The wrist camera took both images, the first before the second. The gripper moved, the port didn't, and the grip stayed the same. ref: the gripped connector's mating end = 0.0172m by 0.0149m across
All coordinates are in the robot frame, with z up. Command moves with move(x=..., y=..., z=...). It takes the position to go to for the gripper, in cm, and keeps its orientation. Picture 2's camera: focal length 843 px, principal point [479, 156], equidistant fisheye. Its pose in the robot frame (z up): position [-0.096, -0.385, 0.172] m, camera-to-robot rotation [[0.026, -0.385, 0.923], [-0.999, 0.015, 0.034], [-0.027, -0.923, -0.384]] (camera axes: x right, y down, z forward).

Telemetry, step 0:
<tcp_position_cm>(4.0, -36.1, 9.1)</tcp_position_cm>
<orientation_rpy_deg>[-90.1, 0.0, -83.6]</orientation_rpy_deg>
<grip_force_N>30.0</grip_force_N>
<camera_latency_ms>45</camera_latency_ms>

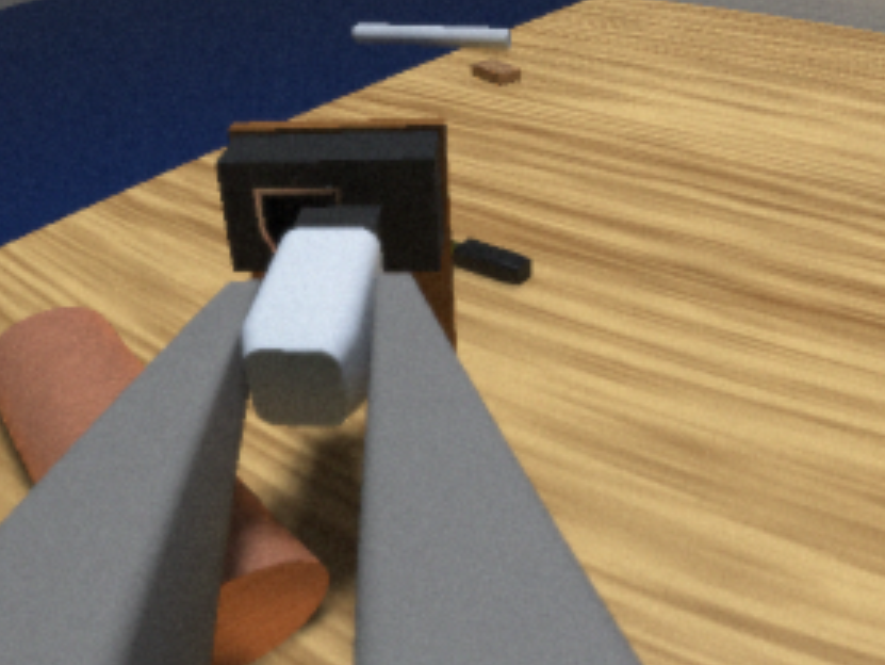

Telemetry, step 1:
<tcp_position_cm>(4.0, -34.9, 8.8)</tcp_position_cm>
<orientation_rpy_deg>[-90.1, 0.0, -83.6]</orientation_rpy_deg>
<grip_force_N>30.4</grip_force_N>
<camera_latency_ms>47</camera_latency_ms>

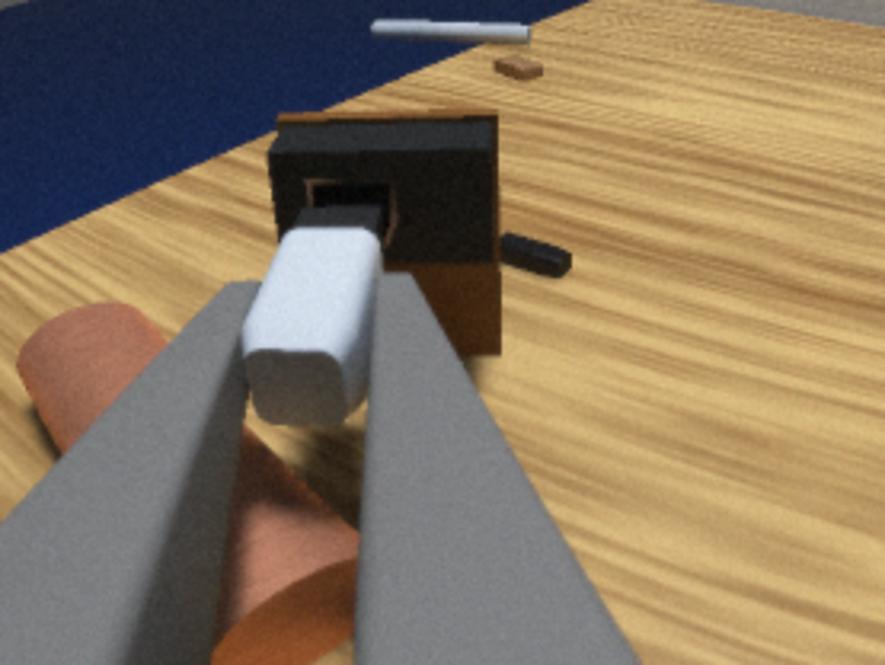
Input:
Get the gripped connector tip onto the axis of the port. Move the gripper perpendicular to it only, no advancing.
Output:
move(x=4.0, y=-34.9, z=8.8)

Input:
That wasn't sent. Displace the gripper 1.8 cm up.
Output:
move(x=4.0, y=-34.9, z=10.6)

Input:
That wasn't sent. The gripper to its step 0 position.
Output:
move(x=4.0, y=-36.1, z=9.1)
